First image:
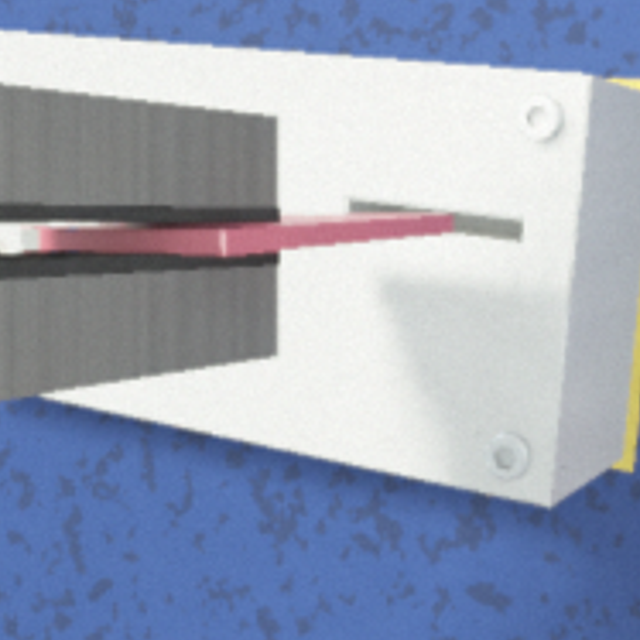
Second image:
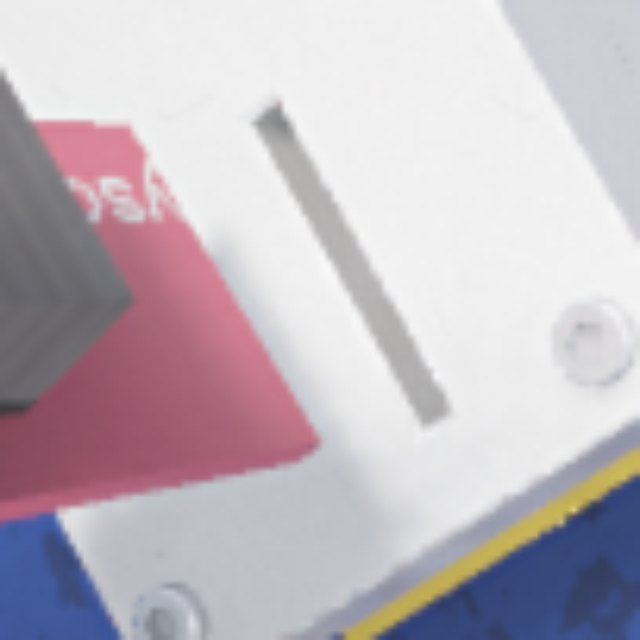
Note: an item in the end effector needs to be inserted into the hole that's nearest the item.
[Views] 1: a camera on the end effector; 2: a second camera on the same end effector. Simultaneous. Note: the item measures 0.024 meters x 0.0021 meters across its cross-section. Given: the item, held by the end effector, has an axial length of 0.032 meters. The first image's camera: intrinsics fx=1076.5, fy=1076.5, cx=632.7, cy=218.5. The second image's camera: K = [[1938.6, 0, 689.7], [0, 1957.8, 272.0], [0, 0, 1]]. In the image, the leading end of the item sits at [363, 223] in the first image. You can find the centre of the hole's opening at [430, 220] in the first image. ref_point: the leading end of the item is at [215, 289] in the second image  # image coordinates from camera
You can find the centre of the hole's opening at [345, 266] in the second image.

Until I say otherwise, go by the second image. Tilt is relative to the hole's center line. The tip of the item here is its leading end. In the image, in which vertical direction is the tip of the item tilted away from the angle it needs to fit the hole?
Down
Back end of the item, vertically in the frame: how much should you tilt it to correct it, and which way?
4.3°, down
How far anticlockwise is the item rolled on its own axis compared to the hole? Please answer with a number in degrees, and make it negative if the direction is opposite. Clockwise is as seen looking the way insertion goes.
6.4
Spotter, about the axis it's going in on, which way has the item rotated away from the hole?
Counterclockwise
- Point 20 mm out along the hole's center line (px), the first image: [334, 224]
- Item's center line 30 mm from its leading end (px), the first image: [135, 239]
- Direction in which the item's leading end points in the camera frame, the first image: [0.42, -0.04, 0.91]
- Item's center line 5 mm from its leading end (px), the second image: [158, 293]
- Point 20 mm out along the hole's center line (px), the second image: [158, 300]
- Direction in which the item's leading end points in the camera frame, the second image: [0.46, -0.04, 0.89]
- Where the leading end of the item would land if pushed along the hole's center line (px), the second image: [344, 265]
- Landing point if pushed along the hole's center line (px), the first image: [430, 220]
